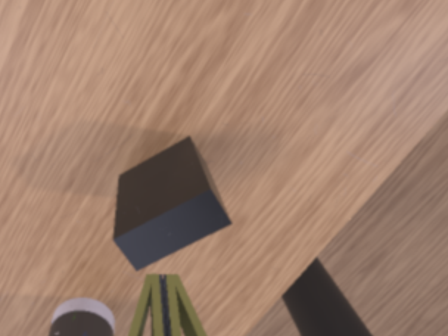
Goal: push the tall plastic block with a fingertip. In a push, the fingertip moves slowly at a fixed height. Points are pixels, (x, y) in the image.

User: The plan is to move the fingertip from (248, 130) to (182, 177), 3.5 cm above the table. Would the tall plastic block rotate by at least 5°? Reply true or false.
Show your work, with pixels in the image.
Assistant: In the image, it goes mostly left.
The center of mass is at (166, 195). Projected to the push's height, it's at (165, 189).
The push's line passes through the center of mass.
Pushing left, through the center of mass, slides it with almost no turn.
Answer: false
